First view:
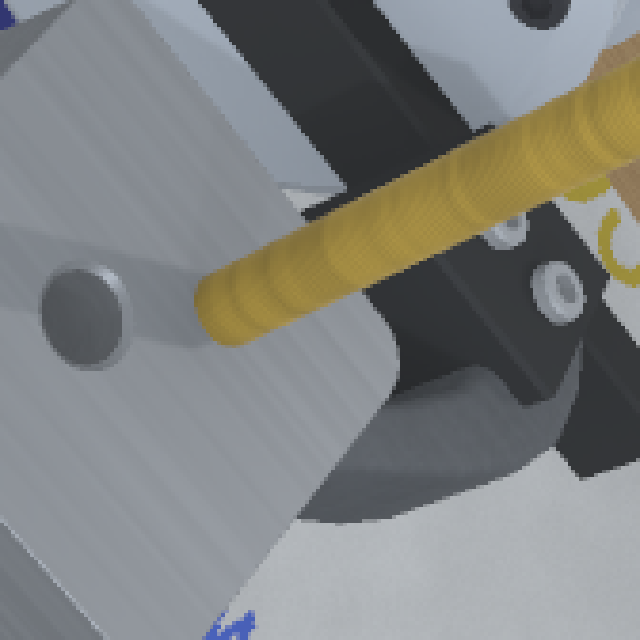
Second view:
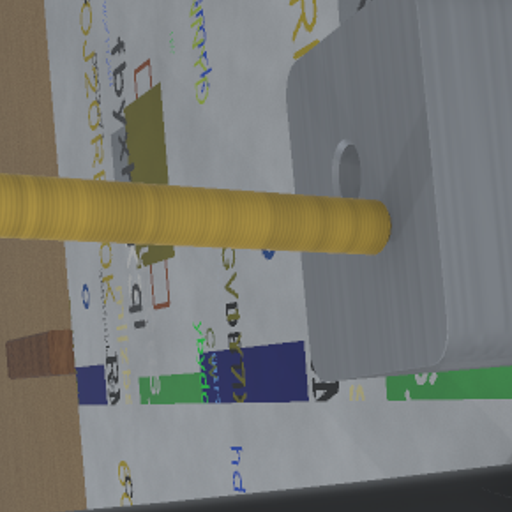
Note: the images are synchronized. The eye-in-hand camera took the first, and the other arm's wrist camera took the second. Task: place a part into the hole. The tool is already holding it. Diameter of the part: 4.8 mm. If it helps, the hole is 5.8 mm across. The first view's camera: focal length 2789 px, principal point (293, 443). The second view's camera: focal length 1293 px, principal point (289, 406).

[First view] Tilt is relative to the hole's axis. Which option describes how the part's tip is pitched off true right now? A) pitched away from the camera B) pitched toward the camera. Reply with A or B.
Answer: B

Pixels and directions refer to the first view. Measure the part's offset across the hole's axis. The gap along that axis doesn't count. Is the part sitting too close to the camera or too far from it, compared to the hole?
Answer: Too far

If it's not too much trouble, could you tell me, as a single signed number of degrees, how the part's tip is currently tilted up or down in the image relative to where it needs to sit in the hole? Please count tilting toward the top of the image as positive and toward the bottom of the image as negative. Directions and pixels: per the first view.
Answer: -7.3°

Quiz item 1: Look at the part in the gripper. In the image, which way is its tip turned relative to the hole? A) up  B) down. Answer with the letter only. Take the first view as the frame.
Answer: B
